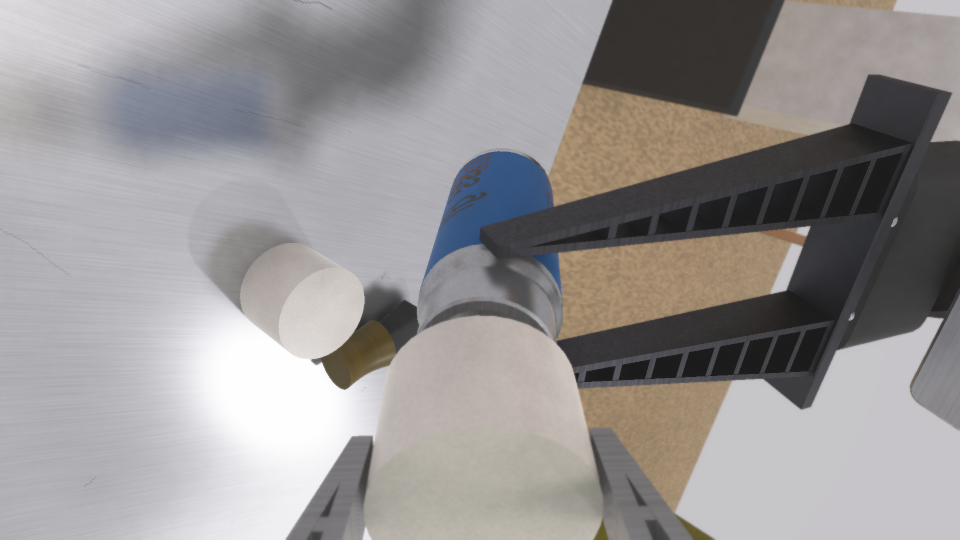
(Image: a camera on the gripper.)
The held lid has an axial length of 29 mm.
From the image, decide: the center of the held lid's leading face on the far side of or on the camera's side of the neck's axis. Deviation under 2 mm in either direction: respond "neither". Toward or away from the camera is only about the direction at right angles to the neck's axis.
neither
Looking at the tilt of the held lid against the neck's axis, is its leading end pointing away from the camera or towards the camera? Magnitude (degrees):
Towards, 1°
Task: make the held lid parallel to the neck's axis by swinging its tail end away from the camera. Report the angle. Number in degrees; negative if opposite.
-1
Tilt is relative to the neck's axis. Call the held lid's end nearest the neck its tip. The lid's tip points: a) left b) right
a
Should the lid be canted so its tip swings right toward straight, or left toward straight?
Right
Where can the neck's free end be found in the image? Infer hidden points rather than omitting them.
(484,360)
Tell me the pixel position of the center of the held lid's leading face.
(480,394)
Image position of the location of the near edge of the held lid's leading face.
(488,315)
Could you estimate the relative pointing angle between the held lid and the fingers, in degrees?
12°
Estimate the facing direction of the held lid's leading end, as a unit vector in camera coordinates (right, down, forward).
[-0.02, -0.50, 0.87]
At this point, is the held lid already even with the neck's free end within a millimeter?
No
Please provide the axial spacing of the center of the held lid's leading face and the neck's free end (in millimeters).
13 mm
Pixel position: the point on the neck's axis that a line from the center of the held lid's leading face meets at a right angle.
(480,398)
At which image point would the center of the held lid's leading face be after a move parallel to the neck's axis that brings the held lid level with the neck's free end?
(484,356)
